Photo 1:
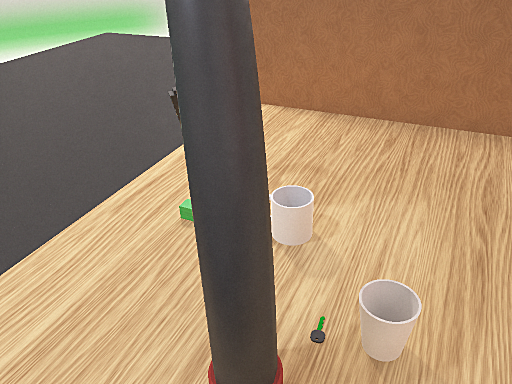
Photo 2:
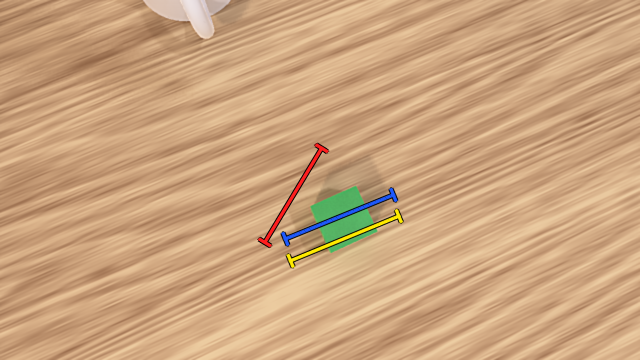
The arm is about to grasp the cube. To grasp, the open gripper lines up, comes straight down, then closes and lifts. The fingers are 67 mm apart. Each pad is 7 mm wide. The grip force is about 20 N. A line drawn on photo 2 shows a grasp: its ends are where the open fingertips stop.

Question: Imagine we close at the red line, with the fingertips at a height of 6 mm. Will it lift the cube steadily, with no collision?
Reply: No
